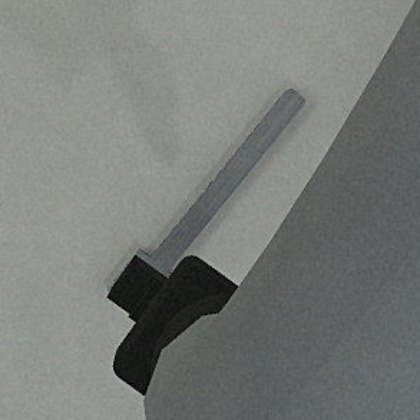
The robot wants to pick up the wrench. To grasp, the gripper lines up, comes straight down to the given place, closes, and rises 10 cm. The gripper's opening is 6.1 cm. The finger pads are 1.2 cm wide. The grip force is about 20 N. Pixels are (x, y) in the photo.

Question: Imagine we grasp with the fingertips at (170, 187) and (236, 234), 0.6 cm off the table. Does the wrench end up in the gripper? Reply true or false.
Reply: true
